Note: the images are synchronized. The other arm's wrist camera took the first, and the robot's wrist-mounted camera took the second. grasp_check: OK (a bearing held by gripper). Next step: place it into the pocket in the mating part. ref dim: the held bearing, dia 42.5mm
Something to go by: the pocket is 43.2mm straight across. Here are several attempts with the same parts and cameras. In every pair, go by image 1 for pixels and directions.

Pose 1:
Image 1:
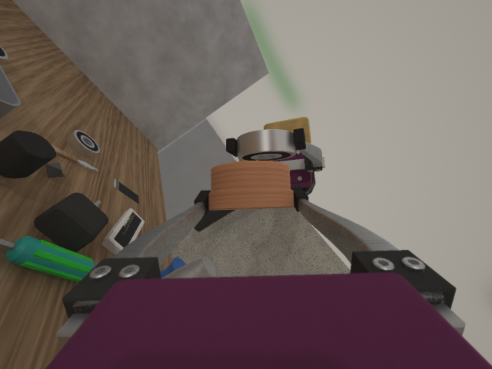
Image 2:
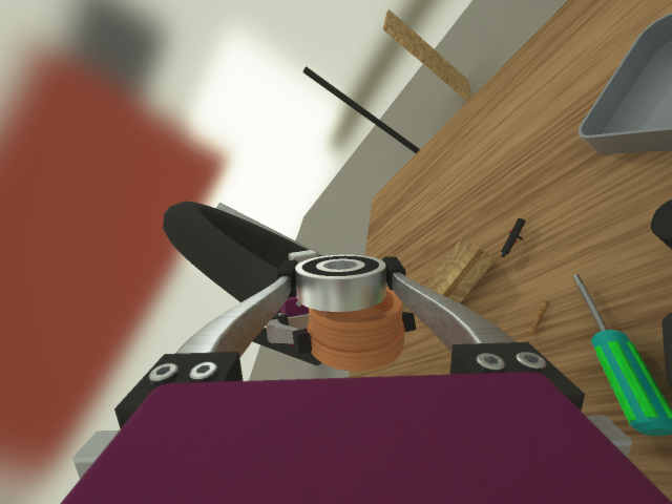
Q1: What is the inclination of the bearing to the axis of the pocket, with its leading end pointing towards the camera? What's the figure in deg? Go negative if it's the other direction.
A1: -3.8
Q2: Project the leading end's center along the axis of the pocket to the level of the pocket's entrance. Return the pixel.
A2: [267, 172]

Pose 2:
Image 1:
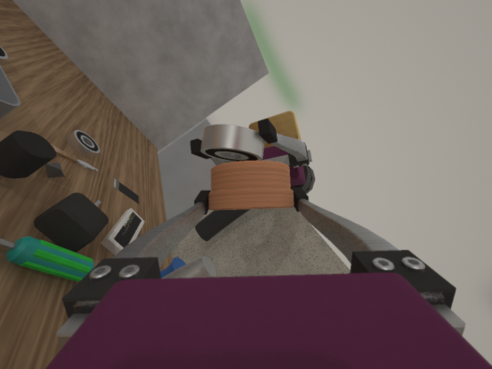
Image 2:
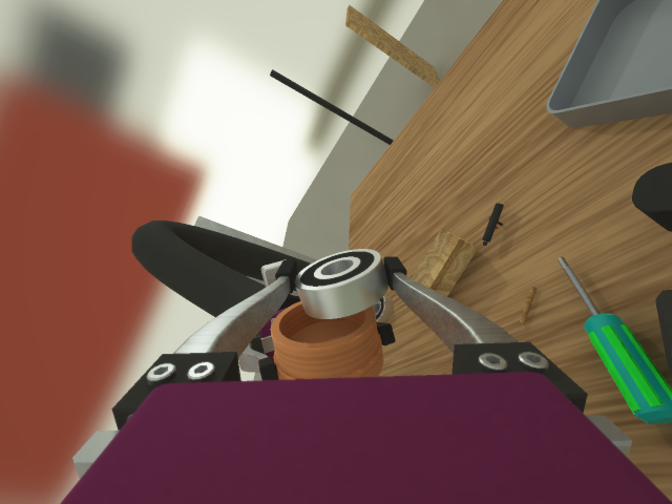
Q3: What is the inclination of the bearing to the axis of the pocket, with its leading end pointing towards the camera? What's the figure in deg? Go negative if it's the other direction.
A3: -2.4
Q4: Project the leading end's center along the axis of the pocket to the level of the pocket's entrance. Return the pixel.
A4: [232, 170]

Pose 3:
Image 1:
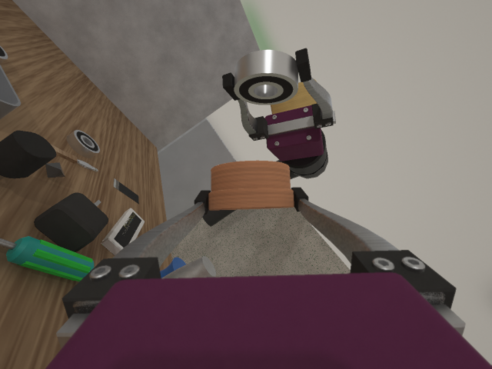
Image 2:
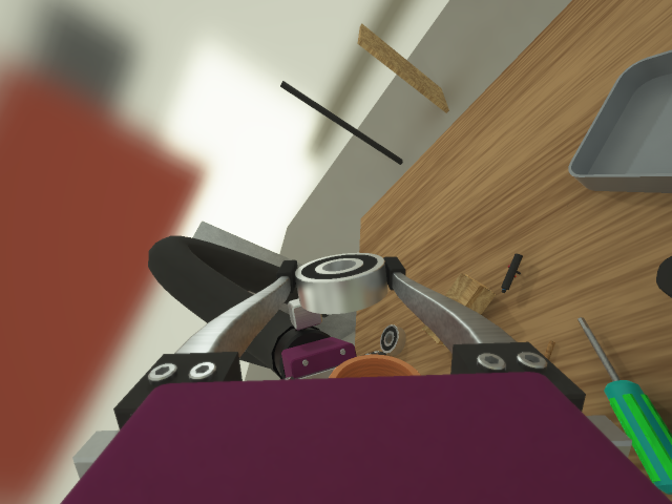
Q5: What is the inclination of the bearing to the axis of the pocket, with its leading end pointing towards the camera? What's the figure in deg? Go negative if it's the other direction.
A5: -2.5
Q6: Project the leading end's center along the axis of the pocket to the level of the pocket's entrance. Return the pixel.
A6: [269, 167]

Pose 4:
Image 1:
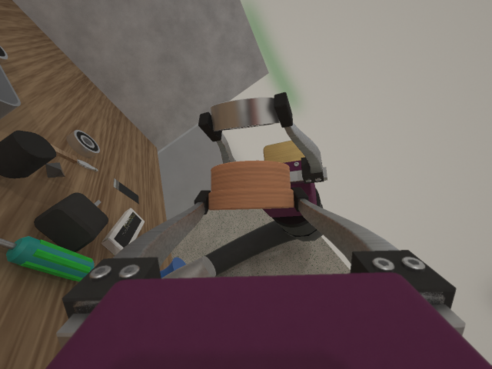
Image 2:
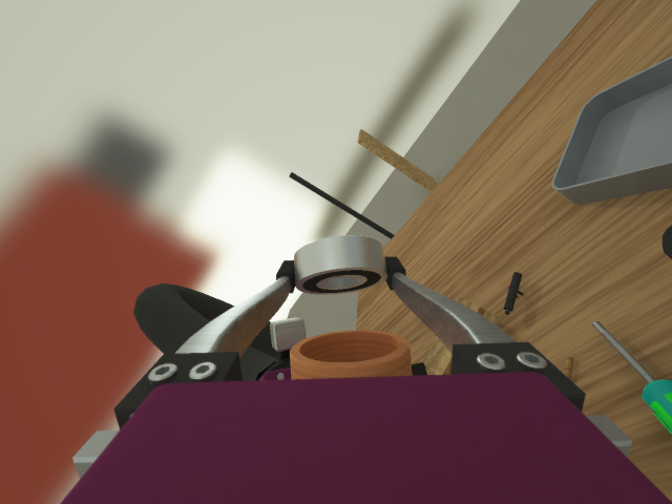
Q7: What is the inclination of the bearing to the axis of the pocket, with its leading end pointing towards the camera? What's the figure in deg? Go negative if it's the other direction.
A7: -20.2
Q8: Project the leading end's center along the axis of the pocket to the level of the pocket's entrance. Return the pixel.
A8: [247, 167]
